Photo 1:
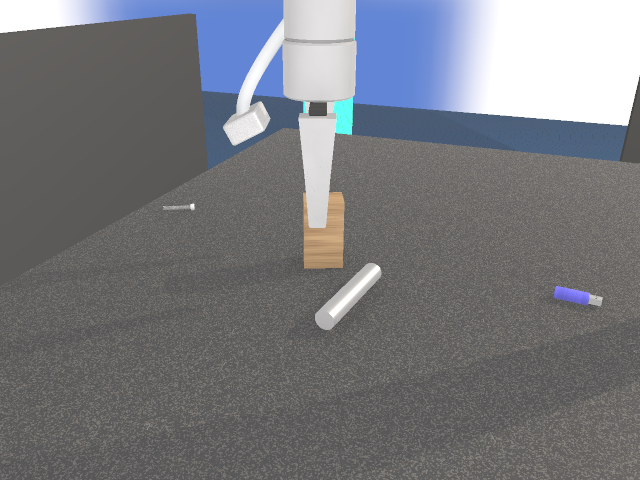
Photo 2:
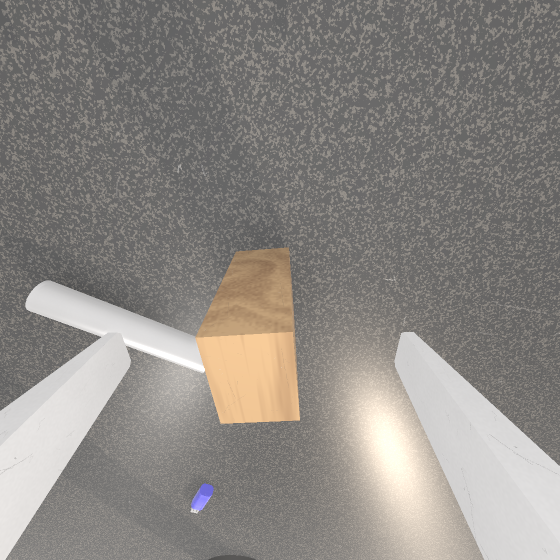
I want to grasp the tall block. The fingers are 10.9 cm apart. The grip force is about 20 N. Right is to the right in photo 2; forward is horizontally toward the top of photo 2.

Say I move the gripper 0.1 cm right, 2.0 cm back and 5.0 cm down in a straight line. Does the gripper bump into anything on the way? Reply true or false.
false
